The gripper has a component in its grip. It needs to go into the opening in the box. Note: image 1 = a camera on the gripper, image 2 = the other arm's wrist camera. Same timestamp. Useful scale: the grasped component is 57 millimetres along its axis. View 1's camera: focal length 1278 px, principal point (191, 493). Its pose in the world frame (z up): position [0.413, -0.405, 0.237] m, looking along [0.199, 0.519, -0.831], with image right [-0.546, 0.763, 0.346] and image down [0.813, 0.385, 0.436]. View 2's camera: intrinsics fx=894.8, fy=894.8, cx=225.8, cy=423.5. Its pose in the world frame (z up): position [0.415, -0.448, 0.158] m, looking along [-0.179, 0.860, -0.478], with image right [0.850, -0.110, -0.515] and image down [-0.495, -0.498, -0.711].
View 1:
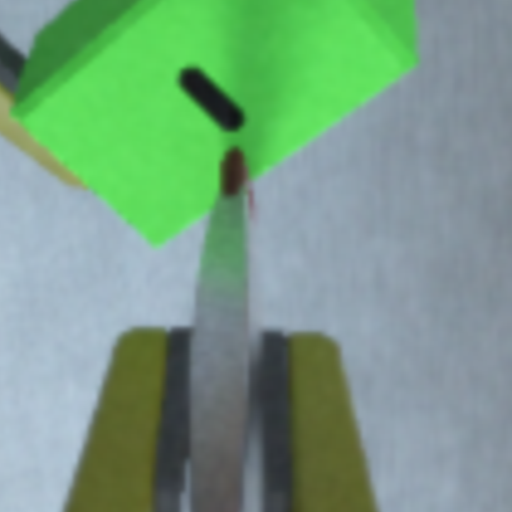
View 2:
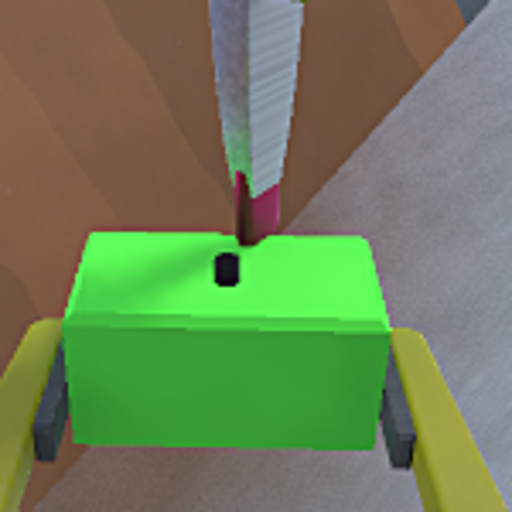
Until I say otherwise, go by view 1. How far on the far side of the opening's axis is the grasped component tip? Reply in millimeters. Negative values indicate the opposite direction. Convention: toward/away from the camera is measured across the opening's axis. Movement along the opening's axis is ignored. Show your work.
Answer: View 1: tip at (238, 175), opening at (211, 99)
View 2: tip at (257, 237), opening at (227, 269)
Let g be the gap along the axis, d the offset away from view 1's camera, and s the offset to the right in view 1
s ≈ 3.4 mm
In view 1 it looks 6.6 mm out along the axis: 0.52 g + 0.85 d - 0.02 s = 6.6
In view 2 it looks 3.7 mm out along the axis: 0.89 g + 0.31 d + 0.34 s = 3.7
Solving: g = 0.2 mm, d = 7.7 mm
=> 7.7
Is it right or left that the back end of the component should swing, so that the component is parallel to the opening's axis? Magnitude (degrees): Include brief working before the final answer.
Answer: Tip at (238, 175)
30 mm back along its center line: (232, 387)
If it were straight, that would be at (215, 389)
The difference has a component of 15.9 px right
At about 12.32 px/mm, that's 15.9 / 12.32 = 1.3 mm
Its back end leans asin(1.3 / 30) = 2° that way, so its tip points left
=> left, 2 degrees
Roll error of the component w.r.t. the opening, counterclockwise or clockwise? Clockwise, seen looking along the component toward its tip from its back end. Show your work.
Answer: Across its tip, its midline runs from (228, 176) to (248, 173)
Matched to the opening, that would run from (230, 180) to (246, 169)
So it's rolled about 31° clockwise
=> clockwise
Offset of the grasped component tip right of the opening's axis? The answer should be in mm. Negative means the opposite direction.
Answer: 3.4
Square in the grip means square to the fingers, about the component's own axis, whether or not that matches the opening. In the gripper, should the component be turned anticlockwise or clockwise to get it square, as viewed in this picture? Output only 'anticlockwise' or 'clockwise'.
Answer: clockwise
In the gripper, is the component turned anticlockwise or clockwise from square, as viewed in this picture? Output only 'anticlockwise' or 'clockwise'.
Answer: anticlockwise
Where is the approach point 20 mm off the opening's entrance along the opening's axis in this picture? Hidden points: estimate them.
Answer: (193, 231)
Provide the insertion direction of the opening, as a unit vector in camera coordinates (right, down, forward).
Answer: [0.09, -0.74, 0.66]
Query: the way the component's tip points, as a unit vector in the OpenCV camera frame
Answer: [0.04, -0.74, 0.67]
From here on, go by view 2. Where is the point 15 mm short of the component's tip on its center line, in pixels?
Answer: (257, 104)
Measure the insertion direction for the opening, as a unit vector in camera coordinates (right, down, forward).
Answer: [-0.02, 0.80, 0.60]
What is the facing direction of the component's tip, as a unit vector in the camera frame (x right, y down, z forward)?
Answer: [0.02, 0.81, 0.58]
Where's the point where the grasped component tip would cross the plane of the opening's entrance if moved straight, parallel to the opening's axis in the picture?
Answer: (257, 239)
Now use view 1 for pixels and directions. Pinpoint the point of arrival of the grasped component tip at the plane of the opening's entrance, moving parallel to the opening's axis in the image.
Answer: (238, 174)
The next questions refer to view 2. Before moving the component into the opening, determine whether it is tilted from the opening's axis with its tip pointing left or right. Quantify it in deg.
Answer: right, 2 degrees
